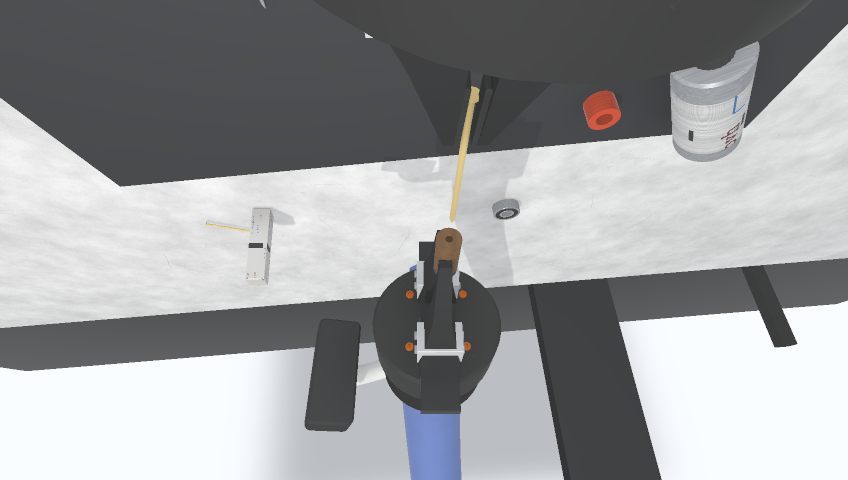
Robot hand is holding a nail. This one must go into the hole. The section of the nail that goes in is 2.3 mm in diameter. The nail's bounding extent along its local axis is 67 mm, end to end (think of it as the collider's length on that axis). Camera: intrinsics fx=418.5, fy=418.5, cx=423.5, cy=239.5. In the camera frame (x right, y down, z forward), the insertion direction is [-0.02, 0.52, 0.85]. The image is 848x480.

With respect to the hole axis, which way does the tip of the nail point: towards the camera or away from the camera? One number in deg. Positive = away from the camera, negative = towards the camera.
2.7

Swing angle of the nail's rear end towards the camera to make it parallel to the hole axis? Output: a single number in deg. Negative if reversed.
-2.7

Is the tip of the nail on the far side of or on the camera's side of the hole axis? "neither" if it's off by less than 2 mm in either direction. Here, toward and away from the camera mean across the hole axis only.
neither

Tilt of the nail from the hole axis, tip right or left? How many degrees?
0.6° left
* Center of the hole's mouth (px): (449, 238)
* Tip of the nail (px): (451, 222)
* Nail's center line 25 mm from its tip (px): (457, 186)
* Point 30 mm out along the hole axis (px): (454, 196)
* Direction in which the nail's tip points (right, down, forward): [-0.02, 0.48, 0.88]
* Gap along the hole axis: 12.7 mm
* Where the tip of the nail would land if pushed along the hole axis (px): (449, 238)
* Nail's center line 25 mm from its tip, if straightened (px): (456, 183)
